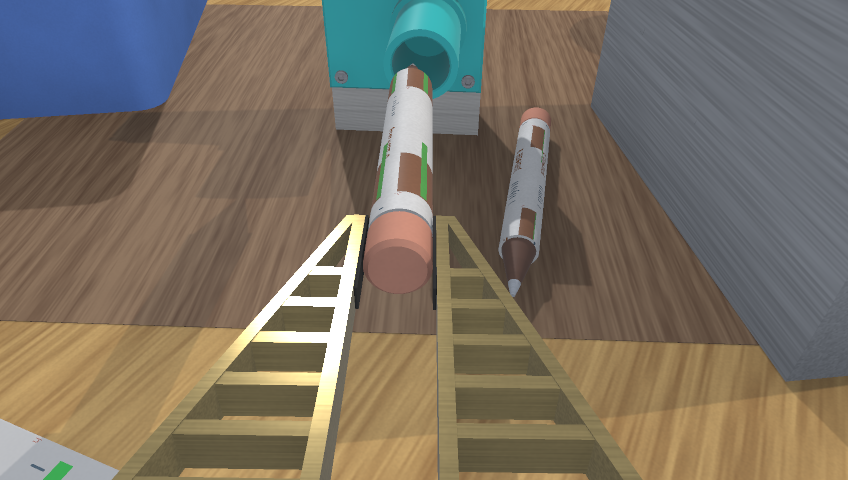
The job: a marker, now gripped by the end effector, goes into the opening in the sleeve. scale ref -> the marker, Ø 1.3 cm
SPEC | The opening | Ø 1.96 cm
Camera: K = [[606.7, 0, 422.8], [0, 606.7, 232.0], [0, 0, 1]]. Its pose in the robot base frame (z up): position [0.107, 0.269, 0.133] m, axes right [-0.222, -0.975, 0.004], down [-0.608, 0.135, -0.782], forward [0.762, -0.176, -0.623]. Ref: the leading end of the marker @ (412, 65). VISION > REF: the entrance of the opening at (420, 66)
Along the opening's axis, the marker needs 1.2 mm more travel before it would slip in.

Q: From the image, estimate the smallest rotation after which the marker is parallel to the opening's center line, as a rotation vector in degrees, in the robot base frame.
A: [-1, -4, -4]
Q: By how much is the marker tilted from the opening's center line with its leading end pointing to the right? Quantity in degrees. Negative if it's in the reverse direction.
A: -3
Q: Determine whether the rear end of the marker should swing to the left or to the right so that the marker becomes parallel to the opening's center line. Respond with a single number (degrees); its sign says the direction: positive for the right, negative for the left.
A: -3
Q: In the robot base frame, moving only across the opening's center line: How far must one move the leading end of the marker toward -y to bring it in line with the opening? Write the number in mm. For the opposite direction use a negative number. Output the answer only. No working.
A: 2
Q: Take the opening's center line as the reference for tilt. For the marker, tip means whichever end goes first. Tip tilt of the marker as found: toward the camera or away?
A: As found, the tip is tilted 5° away from the camera.
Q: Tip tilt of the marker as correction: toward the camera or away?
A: As correction, the tip should be tilted 5° toward the camera.
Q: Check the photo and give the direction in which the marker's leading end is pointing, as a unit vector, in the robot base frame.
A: [0.97, -0.23, -0.07]
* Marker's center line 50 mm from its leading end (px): (408, 128)
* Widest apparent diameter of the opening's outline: 58 px
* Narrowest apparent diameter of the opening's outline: 55 px
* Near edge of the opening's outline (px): (426, 38)
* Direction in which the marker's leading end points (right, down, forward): [0.01, -0.57, 0.82]
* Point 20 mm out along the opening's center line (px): (415, 92)
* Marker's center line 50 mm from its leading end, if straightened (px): (396, 140)
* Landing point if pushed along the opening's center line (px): (413, 64)
